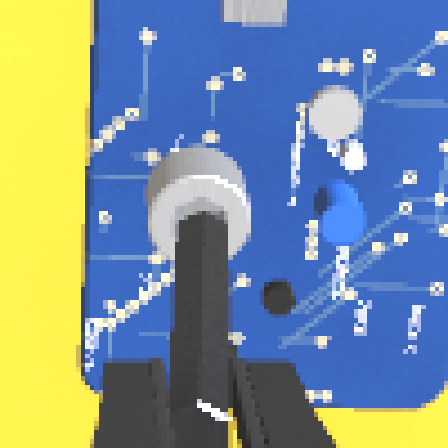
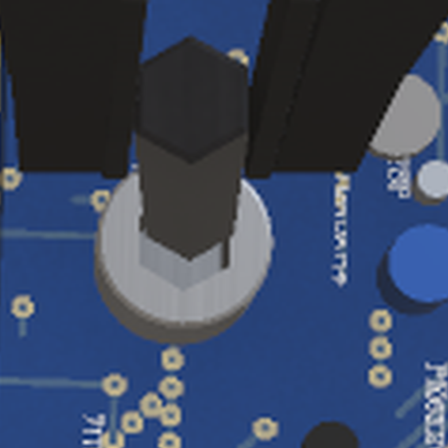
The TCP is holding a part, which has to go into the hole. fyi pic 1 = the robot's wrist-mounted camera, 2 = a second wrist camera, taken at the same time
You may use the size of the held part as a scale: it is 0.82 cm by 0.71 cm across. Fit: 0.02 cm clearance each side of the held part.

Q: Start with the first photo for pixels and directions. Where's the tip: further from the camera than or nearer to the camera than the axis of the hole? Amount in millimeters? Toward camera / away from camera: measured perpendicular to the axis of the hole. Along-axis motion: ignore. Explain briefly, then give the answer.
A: Tip at [202, 234], hole at [199, 223]
Gap along the axis ≈ 6.0 mm
Pushed straight in, it lands at [200, 215]
Its miss has a component of 7.8 px nearer to the camera
Scale that way ≈ 6.47 px/mm
Offset = 7.8 / 6.47 = 1.2 mm
Answer: nearer, 1.2 mm

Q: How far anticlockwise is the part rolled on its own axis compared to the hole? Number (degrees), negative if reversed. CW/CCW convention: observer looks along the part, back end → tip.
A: 2

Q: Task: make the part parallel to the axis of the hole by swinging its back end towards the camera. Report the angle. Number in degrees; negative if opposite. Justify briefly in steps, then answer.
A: If it were straight, the part would be seen about 26° from end-on
It's seen about 28° from end-on
Its back end leans 28 - 26 = 2° further from the camera, so its tip points nearer to the camera
Answer: 2
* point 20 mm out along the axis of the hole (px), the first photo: [207, 289]
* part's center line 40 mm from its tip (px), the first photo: [199, 398]
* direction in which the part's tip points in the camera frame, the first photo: [0.07, -0.51, 0.86]
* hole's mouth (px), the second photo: [184, 240]
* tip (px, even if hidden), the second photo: [189, 212]
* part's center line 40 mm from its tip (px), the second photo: [190, 119]
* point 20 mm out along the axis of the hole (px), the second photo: [200, 191]
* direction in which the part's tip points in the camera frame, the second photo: [0.07, 0.10, 0.99]
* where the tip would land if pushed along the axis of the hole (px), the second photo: [184, 225]
